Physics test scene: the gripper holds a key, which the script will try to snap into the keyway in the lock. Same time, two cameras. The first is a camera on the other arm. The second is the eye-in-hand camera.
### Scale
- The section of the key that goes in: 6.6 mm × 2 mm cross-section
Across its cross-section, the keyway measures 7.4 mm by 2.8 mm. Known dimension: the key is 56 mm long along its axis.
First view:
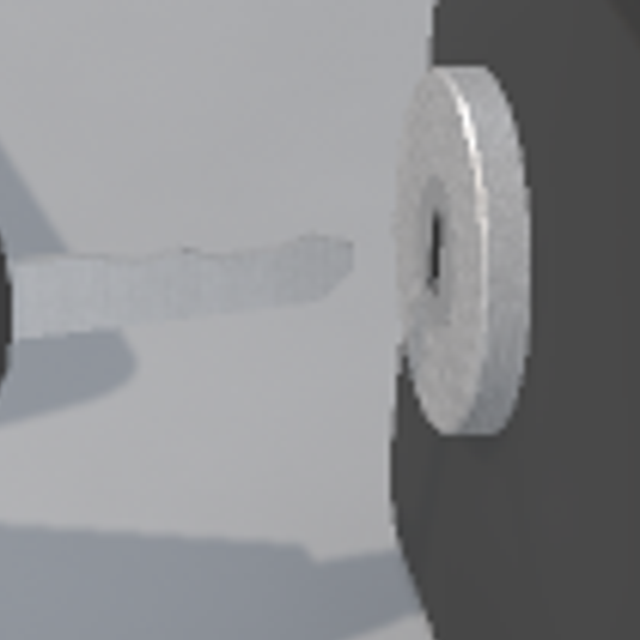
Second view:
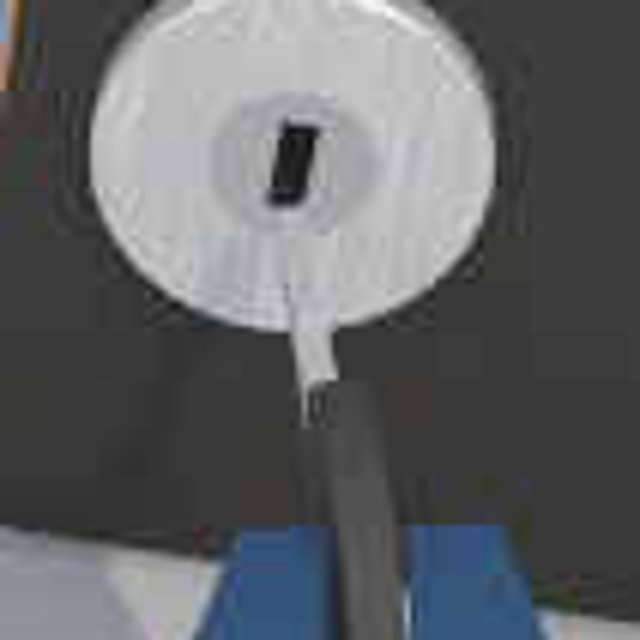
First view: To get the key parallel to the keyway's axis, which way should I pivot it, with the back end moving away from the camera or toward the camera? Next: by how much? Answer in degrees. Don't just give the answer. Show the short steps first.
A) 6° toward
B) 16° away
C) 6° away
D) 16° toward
If it were straight, the key would be seen about 78° from end-on
It's seen about 72° from end-on
Its back end leans 78 - 72 = 6° toward the camera, so its tip points away from the camera
=> C
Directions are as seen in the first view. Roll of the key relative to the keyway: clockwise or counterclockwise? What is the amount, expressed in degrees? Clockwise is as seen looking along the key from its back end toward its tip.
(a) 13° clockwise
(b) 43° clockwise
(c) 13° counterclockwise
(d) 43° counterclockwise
c
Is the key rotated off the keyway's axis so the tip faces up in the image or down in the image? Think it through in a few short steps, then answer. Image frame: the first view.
Tip at (349, 255)
20 mm back along its center line: (110, 284)
If it were straight, that would be at (104, 264)
The difference has a component of 19.6 px down in the image
At about 12.51 px/mm, that's 19.6 / 12.51 = 1.6 mm
Its back end leans asin(1.6 / 20) = 5° that way, so its tip points up in the image
=> up
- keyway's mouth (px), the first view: (435, 251)
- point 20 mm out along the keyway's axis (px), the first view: (192, 261)
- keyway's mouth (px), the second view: (292, 166)
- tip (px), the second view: (290, 218)
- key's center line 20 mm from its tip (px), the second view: (320, 393)
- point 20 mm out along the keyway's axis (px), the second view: (284, 322)
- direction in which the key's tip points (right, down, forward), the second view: [-0.14, -0.46, 0.88]
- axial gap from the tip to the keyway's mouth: 7.1 mm
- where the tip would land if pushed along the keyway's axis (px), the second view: (293, 166)
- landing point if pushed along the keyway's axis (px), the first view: (436, 251)
